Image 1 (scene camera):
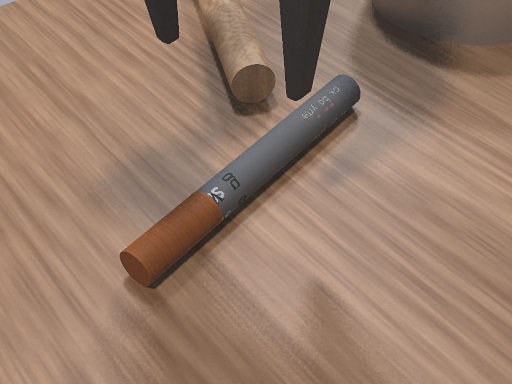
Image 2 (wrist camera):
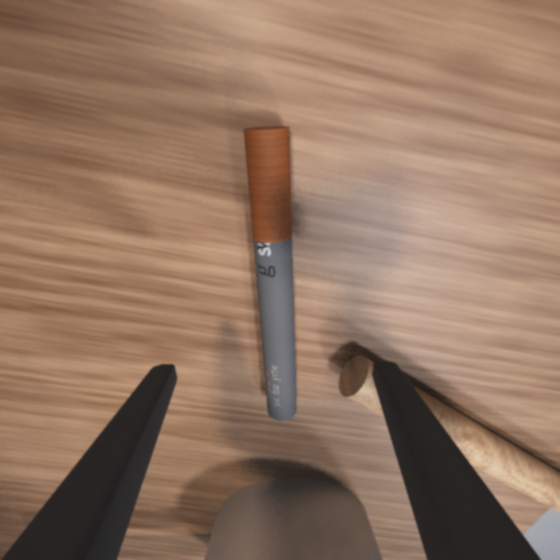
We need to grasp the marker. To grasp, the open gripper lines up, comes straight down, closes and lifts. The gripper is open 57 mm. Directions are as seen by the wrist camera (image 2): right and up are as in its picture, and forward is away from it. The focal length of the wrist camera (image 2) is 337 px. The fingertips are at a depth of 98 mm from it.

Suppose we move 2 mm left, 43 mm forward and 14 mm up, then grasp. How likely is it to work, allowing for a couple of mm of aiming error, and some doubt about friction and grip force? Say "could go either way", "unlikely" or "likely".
unlikely
